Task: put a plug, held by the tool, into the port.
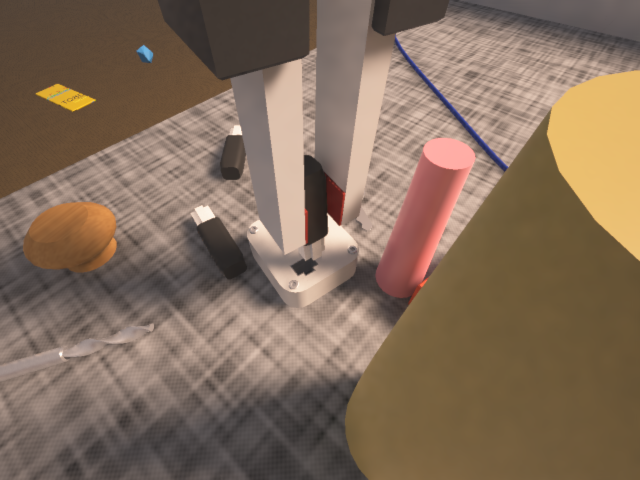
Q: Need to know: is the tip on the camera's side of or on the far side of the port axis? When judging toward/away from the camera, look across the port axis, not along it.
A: Far side
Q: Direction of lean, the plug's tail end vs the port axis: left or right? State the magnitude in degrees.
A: 3° left
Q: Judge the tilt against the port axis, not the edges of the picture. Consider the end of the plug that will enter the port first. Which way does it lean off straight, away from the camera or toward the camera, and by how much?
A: Toward the camera, 2°
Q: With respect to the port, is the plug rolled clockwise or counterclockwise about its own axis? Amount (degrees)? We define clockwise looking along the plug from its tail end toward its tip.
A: 1° clockwise
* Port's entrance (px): (304, 265)
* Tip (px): (311, 251)
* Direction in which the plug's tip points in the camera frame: [0.05, 0.63, 0.78]
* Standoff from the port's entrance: 8.8 mm
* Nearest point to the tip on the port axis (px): (303, 255)
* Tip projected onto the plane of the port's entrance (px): (312, 260)
